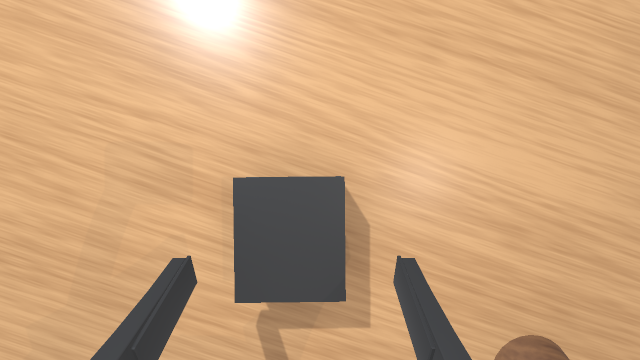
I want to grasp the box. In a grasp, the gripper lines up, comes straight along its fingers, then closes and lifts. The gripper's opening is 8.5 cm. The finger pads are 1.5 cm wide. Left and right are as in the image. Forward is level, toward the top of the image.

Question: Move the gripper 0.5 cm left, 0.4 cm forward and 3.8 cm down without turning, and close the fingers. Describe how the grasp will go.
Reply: It's held firmly, and lifts cleanly.
